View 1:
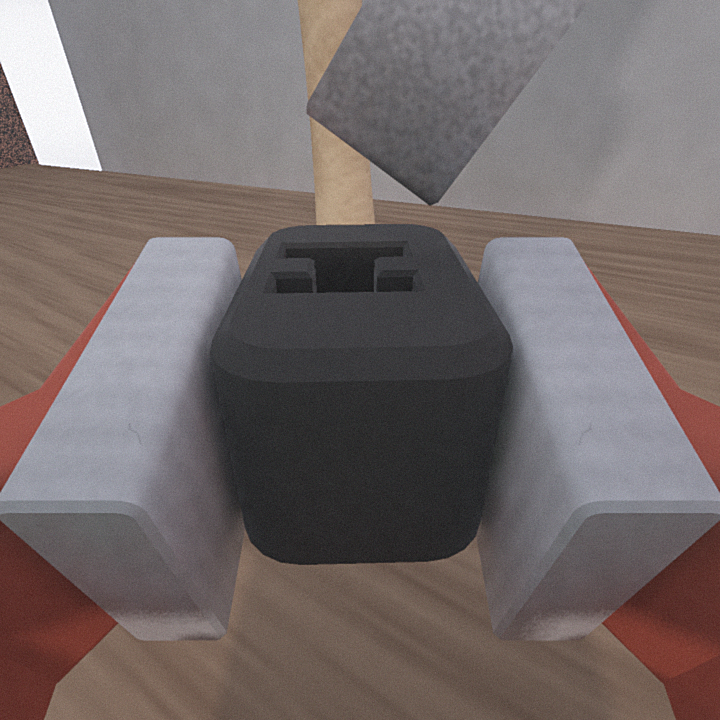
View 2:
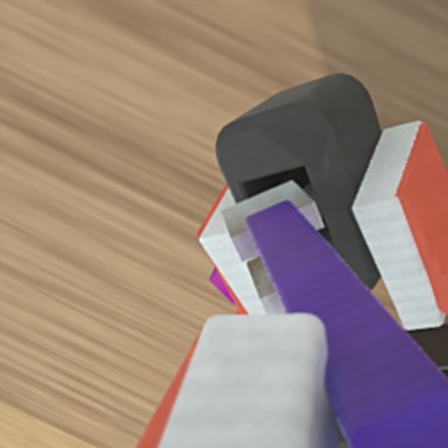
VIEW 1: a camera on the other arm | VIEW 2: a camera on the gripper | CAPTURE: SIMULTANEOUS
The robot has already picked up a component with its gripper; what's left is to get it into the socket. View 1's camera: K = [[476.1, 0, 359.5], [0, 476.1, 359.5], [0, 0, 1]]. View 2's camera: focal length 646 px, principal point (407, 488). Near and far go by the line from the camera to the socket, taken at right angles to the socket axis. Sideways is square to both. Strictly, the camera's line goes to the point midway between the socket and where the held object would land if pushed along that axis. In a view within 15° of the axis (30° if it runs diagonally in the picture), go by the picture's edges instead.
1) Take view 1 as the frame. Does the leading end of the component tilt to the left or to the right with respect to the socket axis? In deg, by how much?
left, 35.2 degrees

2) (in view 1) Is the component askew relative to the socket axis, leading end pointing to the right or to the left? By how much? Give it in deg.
left, 35.2 degrees

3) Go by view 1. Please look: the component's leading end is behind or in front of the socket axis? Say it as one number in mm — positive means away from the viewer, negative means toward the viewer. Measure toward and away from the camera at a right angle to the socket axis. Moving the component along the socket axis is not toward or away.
0
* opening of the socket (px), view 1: (344, 263)
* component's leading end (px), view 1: (367, 151)
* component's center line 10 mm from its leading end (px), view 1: (435, 45)
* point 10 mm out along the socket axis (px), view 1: (341, 161)
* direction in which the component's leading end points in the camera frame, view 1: [-0.57, 0.71, 0.41]
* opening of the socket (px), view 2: (286, 212)
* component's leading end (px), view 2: (272, 232)
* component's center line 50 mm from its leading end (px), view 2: (330, 326)
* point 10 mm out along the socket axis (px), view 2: (263, 234)
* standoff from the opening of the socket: 11 mm
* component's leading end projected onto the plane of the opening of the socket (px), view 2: (297, 209)
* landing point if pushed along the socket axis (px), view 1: (367, 262)
